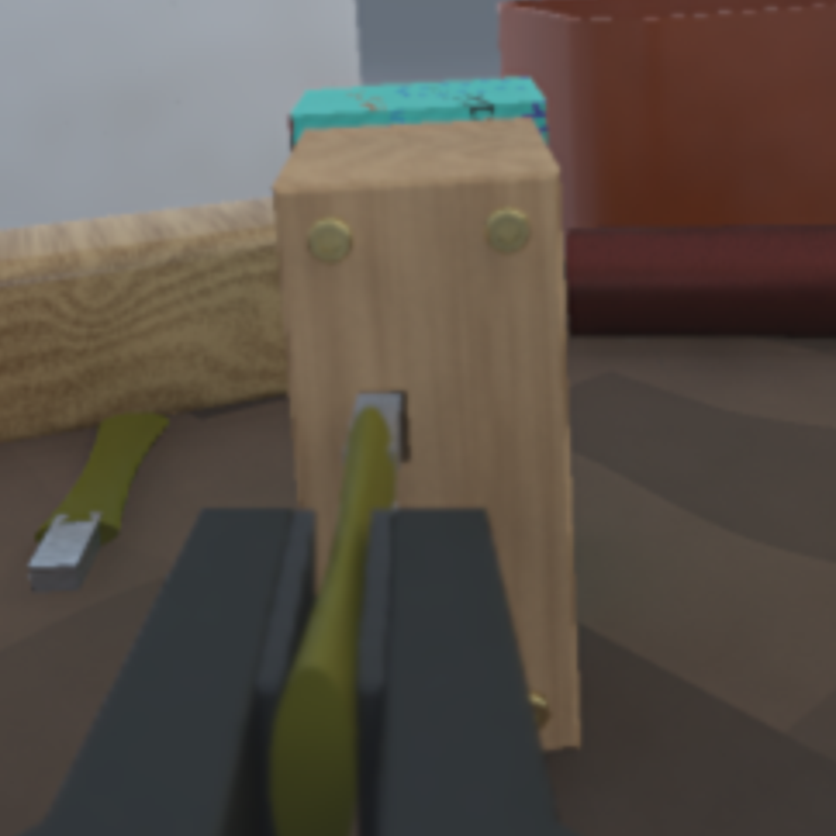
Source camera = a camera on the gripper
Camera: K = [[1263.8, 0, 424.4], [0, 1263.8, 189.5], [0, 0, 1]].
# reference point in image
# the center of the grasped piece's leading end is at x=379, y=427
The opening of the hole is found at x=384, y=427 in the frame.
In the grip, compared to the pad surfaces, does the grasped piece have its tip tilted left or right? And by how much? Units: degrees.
Right, 2 degrees
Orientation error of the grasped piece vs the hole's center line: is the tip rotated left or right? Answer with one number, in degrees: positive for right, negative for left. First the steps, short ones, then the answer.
Tip at x=379, y=427
50 mm back along its center line: x=330, y=689
If it were straight, that would be at x=352, y=733
The difference has a component of 25.6 px left
At about 15.8 px/mm, that's 25.6 / 15.8 = 1.6 mm
Its tail end leans asin(1.6 / 50) = 2° that way, so its tip points right
Answer: 2
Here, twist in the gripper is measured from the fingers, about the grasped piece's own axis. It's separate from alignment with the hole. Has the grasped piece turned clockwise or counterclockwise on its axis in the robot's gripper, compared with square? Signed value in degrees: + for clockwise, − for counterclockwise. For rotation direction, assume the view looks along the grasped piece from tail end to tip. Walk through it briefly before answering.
Across its tip, its midline runs from x=358, y=426 to x=400, y=427
Square in the fingers, that would run from x=358, y=426 to x=400, y=427
So it's rolled about 0°
Answer: 0
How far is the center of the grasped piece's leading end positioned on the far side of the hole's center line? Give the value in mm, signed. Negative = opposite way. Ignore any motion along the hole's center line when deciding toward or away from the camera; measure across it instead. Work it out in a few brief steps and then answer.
Tip at x=379, y=427, hole at x=384, y=427
Gap along the axis ≈ 0.4 mm
Pushed straight in, it lands at x=379, y=425
Its miss has a component of 1.6 px toward the camera
Scale that way ≈ 9.16 px/mm
Offset = 1.6 / 9.16 = 0.2 mm
Answer: -0.2
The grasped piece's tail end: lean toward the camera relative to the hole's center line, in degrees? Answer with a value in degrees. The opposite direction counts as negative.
3
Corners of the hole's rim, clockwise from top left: x=358, y=392, x=406, y=390, x=411, y=461, x=363, y=464
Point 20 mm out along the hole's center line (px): x=377, y=517
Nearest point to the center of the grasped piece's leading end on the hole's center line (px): x=384, y=429
